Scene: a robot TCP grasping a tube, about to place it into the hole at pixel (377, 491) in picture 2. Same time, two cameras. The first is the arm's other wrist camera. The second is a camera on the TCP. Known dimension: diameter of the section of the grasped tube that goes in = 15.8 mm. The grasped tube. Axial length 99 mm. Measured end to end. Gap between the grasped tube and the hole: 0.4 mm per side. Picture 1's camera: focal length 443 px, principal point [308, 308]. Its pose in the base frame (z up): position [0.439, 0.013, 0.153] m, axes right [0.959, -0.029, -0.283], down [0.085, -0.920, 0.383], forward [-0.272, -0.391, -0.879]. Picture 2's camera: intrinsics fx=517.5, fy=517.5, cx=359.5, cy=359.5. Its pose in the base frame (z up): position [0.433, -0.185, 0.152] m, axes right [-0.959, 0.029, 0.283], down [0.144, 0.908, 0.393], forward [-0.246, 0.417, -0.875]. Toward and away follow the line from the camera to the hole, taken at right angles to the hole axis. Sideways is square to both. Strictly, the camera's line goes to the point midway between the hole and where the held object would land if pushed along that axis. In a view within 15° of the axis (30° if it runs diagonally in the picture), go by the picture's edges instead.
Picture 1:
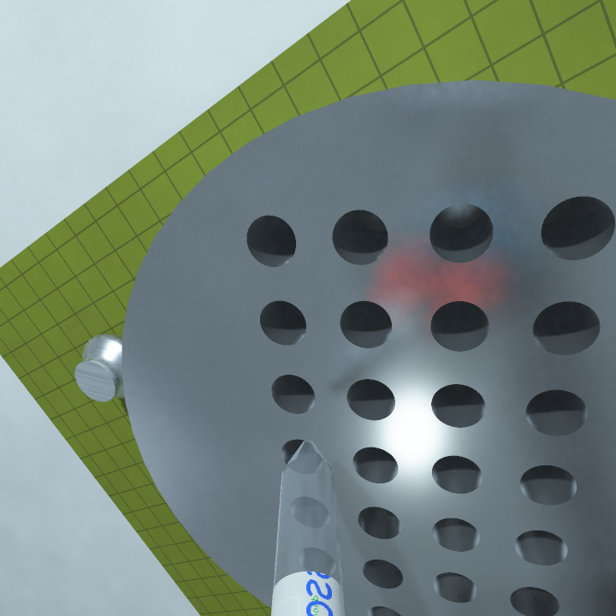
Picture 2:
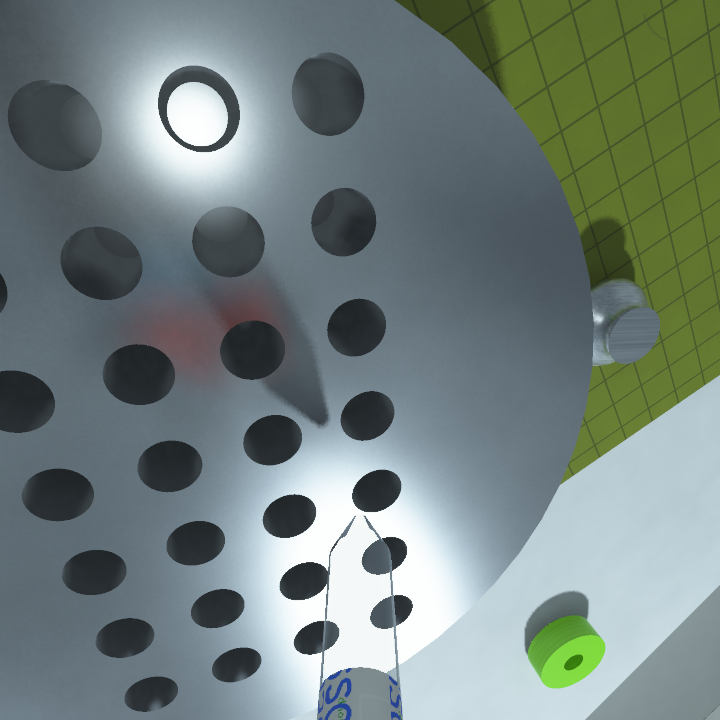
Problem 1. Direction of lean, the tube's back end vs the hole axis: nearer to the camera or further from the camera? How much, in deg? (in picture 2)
Nearer, 6°
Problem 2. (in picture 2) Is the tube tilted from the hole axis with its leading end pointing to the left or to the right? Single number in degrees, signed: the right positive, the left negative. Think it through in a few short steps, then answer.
Leading end at [359, 519]
30 mm back along its center line: [359, 610]
If it were straight, that would be at [397, 606]
The difference has a component of 35.2 px to the left
At about 4.45 px/mm, that's 35.2 / 4.45 = 7.9 mm
Its back end leans asin(7.9 / 30) = 15° that way, so its leading end points to the right
So: 15
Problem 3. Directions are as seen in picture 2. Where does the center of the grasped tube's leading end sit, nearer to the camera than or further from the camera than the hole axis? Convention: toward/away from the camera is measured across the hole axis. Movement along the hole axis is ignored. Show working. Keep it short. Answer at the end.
Picture 2: leading end at [359, 519], hole at [377, 491]
Picture 1: leading end at [308, 444], hole at [292, 394]
Let g be the gap along the axis, d the offset away from picture 2's camera, and s the offset to the right in picture 2
s ≈ -8.1 mm
In picture 2 it looks 4.5 mm out along the axis: 0.67 g + 0.74 d + 0.03 s = 4.5
In picture 1 it looks 11.5 mm out along the axis: 0.63 g - 0.55 d + 0.55 s = 11.5
Solving: g = 17.3 mm, d = -9.2 mm
So: Nearer
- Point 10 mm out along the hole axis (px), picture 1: [283, 410]
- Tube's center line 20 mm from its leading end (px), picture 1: [308, 492]
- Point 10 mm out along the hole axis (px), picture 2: [387, 511]
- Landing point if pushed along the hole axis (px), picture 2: [344, 482]
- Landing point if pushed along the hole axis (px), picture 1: [321, 413]
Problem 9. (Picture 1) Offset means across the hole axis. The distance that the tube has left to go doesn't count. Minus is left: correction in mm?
-12.2 mm
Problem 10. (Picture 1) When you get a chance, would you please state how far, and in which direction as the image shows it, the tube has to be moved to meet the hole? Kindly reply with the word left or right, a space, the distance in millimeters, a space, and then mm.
left 12.2 mm
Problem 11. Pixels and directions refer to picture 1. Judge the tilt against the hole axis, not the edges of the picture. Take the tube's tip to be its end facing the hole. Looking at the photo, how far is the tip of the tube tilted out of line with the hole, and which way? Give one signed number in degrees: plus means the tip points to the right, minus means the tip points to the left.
-15°
